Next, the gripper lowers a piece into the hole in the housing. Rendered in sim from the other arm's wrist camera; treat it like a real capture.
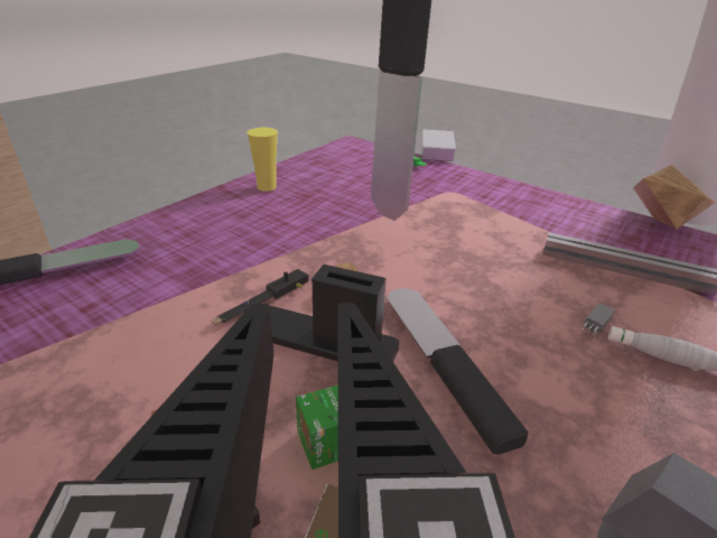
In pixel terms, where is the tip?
x=387, y=217
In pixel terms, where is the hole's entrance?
x=348, y=278
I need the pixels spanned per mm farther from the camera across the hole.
1.0
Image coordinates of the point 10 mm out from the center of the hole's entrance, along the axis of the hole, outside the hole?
x=349, y=264
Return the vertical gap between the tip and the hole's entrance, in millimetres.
43.4
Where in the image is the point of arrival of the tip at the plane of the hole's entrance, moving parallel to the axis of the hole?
x=382, y=284
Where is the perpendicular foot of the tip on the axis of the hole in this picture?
x=350, y=211
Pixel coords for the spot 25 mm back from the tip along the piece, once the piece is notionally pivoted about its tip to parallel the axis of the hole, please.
x=390, y=172
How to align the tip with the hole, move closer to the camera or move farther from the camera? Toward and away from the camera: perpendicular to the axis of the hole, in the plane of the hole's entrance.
Farther
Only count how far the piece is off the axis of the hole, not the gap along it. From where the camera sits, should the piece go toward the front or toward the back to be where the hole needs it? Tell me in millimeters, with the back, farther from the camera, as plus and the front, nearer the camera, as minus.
+4.5 mm
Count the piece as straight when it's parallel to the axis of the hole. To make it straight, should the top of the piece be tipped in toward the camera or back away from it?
It should be tipped 4 degrees in toward the camera.
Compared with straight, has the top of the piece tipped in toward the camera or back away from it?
It has tipped 4 degrees back away from the camera.
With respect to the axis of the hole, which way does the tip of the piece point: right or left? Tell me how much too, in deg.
1° left
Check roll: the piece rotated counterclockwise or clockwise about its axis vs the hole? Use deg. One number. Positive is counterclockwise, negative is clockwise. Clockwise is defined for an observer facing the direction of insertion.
-27
